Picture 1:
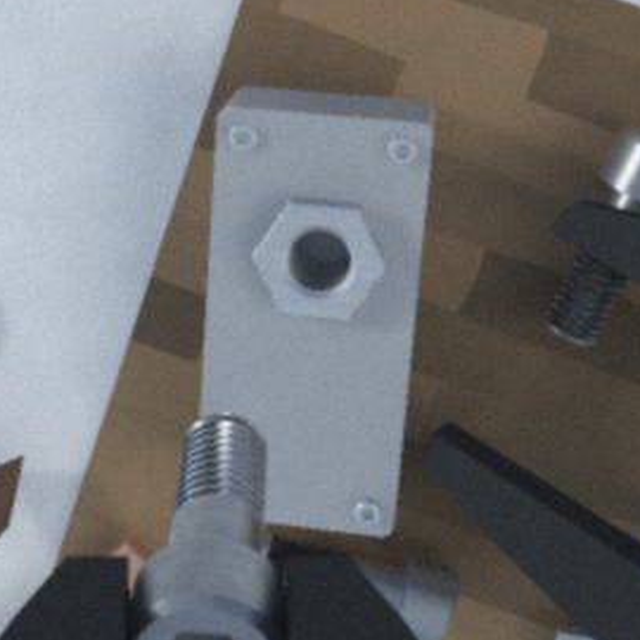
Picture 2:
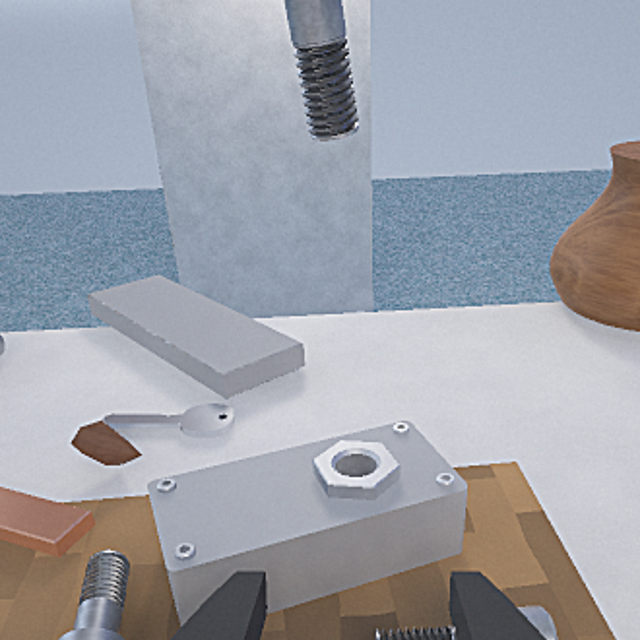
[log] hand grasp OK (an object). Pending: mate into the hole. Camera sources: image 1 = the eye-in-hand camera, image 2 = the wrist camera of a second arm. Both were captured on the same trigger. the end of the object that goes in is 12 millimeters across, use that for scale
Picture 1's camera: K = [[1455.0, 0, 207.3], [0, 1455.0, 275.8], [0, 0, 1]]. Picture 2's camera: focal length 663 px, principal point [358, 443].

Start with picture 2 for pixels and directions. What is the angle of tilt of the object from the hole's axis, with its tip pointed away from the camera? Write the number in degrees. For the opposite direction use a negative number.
9
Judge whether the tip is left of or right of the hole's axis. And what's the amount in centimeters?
0.3 cm left
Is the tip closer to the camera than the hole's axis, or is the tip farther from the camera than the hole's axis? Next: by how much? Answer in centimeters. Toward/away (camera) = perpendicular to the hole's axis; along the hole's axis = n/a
0.4 cm farther
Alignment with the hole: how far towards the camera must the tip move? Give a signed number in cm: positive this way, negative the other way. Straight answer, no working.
0.4
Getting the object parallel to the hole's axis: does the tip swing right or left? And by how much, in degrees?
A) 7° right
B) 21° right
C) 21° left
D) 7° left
D
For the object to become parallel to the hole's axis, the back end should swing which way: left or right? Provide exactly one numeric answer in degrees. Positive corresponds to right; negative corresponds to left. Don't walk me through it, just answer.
7
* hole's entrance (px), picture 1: [318, 262]
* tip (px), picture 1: [225, 447]
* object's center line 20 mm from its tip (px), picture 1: [216, 536]
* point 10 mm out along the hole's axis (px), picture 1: [314, 277]
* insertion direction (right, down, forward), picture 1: [0.16, -0.28, 0.94]
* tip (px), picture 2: [334, 132]
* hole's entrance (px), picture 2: [356, 462]
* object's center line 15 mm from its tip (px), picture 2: [322, 59]
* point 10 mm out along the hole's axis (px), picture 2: [355, 433]
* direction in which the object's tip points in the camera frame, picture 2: [0.15, 0.72, 0.68]
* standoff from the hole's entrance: 9.0 cm
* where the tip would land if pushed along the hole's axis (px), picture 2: [346, 454]
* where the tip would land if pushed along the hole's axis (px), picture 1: [294, 266]
